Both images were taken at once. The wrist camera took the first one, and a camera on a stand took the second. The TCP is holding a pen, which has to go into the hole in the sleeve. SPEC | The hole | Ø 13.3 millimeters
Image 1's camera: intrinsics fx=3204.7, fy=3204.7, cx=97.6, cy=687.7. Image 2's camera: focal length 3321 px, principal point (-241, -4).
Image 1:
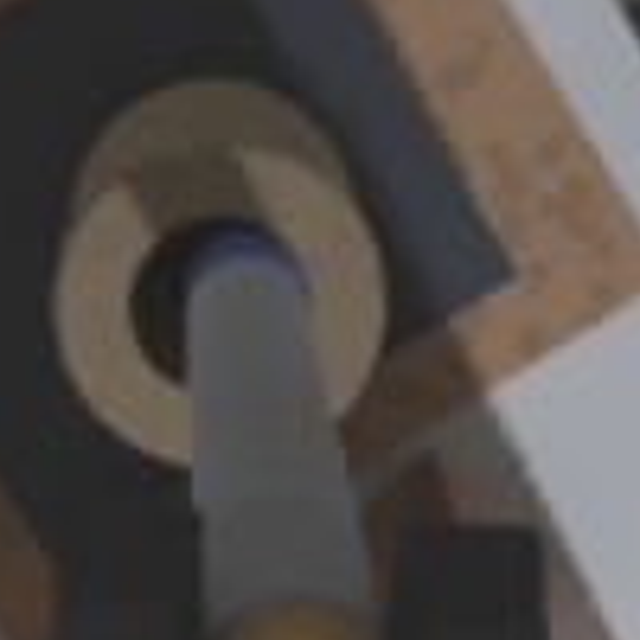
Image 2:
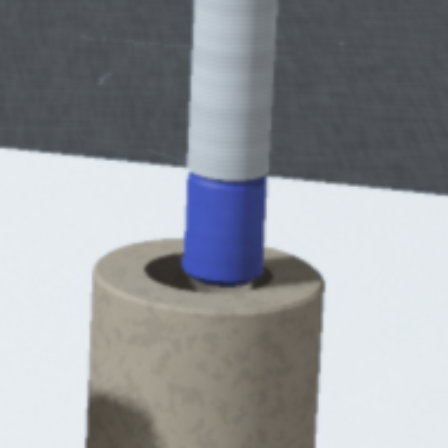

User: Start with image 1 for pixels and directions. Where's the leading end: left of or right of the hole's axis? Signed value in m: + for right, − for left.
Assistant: 0.002

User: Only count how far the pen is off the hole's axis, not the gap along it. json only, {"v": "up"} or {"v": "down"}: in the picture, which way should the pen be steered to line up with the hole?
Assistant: {"v": "down"}

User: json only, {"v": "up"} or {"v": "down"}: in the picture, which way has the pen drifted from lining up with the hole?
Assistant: {"v": "up"}

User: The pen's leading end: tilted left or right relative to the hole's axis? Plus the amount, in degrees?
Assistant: 0°

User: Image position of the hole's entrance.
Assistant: (218, 306)

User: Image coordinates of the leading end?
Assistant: (244, 287)

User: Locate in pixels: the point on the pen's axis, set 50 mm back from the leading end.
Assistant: (262, 428)

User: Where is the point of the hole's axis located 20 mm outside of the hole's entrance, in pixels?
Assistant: (222, 356)

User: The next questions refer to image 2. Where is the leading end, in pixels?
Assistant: (222, 277)

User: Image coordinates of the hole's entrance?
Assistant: (208, 272)

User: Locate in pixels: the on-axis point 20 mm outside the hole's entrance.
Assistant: (217, 86)

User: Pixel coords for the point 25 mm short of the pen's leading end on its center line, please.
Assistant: (234, 42)

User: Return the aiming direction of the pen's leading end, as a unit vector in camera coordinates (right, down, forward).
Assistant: [-0.01, 0.97, 0.24]

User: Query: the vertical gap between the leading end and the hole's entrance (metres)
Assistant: 0.000 m

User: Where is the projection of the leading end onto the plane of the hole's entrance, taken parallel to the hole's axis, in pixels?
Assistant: (222, 279)

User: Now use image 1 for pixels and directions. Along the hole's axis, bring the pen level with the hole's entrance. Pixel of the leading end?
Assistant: (244, 287)
